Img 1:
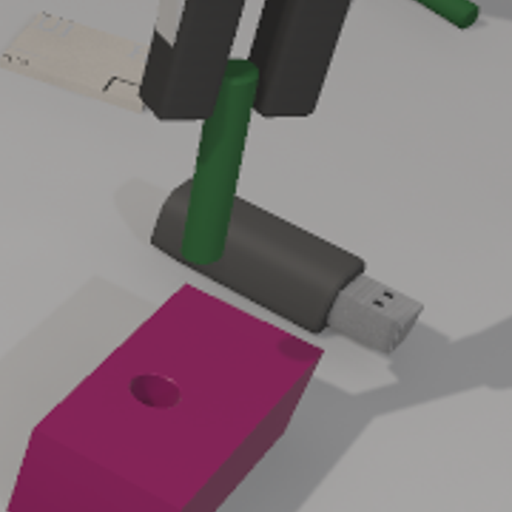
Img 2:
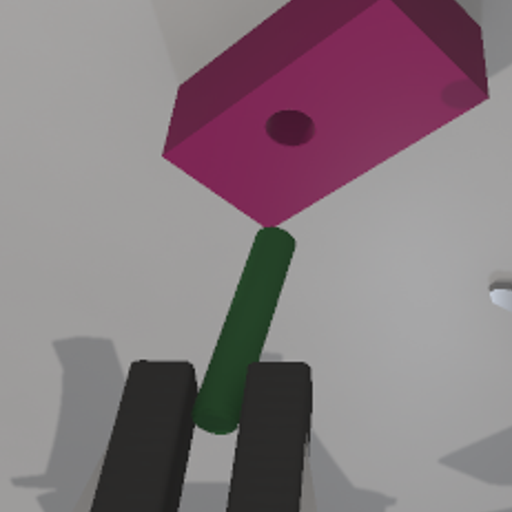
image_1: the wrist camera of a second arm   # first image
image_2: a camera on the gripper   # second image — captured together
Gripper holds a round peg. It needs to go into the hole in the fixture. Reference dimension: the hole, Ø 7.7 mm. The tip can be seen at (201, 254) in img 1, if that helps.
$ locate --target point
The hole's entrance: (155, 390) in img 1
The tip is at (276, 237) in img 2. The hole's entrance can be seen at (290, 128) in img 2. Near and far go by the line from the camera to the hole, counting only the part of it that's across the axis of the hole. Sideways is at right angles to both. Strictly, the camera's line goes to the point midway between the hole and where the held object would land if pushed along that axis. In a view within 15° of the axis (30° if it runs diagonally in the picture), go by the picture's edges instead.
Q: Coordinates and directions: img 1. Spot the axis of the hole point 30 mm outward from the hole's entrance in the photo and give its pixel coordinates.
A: (220, 224)
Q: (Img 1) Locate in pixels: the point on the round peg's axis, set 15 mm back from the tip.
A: (218, 163)
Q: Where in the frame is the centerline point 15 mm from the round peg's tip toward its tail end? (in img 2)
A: (246, 326)
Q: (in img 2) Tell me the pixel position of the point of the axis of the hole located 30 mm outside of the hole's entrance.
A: (274, 279)
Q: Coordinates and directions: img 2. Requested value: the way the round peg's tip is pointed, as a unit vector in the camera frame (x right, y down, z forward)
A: [0.18, -0.73, 0.66]
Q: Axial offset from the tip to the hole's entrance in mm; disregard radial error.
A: 24 mm
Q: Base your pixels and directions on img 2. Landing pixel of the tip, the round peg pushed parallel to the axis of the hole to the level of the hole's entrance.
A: (289, 121)
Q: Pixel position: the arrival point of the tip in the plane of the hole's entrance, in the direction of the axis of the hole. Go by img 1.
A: (151, 383)
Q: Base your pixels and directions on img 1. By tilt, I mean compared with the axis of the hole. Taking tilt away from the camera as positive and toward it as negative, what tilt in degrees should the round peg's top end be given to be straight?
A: +6°
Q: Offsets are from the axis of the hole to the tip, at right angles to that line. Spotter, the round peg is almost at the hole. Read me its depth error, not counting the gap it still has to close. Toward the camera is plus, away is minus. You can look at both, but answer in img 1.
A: -1 mm
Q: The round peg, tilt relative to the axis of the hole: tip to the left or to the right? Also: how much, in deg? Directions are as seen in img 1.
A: Right, 8°
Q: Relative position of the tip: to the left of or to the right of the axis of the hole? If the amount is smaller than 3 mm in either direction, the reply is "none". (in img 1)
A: none
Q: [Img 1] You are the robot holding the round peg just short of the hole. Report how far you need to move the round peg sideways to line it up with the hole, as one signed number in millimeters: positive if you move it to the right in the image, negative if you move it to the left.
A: +1 mm
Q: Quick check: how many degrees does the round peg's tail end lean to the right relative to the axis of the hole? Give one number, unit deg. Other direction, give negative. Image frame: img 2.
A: -10
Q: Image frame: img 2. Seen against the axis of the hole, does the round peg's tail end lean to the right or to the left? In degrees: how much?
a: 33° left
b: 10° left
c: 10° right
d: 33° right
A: b
